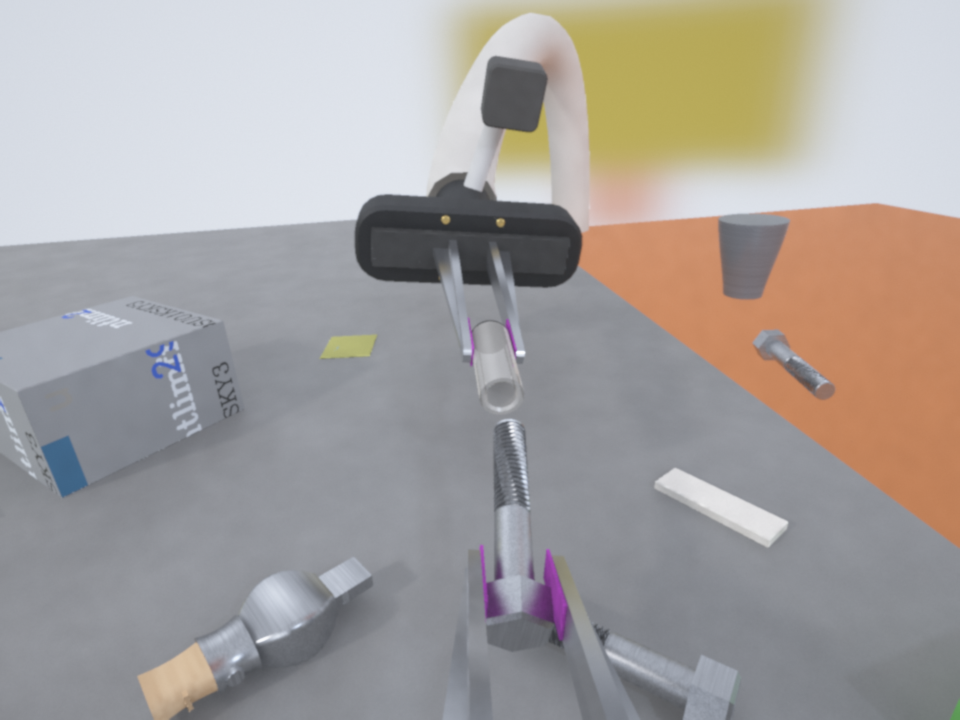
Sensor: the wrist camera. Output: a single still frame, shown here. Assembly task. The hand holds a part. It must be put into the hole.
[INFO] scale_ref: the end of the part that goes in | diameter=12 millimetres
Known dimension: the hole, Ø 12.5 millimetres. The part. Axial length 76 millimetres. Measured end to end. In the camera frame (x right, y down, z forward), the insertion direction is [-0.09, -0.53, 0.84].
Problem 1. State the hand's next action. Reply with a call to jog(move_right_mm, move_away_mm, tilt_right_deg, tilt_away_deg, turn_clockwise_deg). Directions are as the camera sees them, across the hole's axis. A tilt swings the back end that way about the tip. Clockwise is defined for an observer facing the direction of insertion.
jog(-0.1, 0.0, 7, -5, 0)
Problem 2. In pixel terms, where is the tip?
(509, 429)
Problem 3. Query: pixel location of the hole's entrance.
(501, 396)
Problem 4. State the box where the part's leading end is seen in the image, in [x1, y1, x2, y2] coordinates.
[493, 418, 524, 440]
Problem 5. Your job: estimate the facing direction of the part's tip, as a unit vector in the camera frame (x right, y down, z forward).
[0.02, -0.63, 0.78]
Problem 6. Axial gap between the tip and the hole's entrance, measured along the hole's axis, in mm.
21 mm
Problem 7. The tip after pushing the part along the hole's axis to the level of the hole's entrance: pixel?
(502, 396)
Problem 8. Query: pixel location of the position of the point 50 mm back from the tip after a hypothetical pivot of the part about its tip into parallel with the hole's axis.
(532, 537)
